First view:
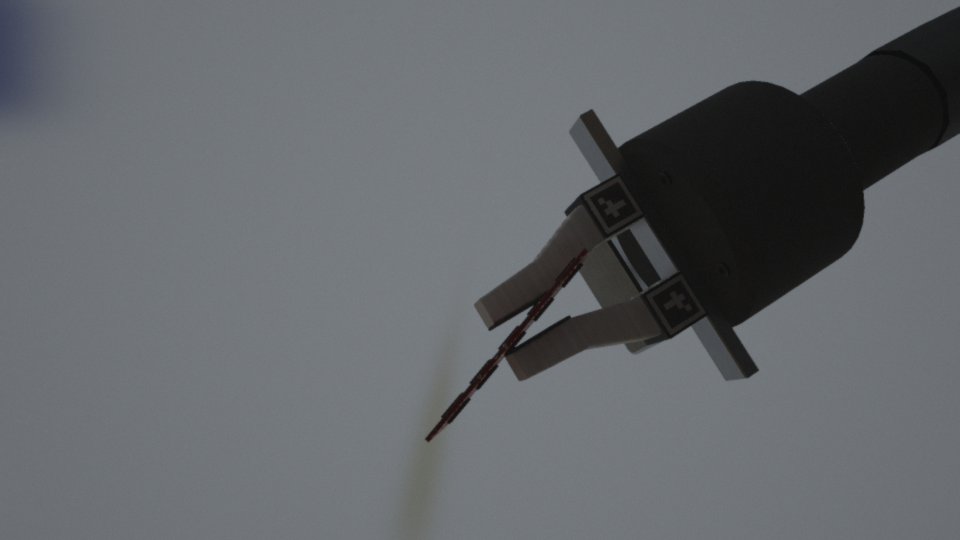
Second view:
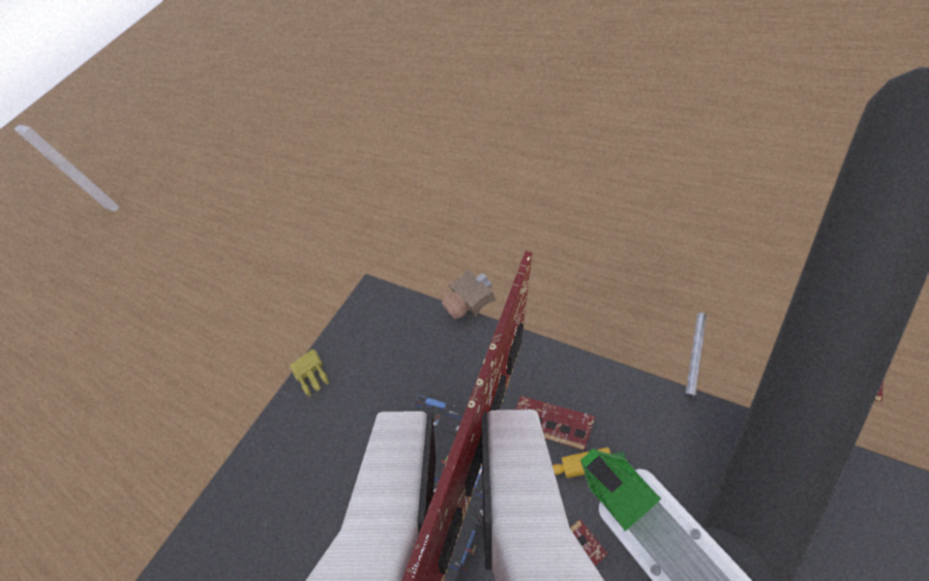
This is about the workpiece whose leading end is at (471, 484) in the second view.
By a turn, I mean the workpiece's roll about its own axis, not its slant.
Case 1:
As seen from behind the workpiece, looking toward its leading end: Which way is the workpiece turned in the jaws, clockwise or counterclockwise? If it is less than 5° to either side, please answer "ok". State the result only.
Clockwise
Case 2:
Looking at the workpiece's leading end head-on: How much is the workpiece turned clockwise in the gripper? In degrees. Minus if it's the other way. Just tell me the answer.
-19
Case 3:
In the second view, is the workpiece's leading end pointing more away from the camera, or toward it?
Away
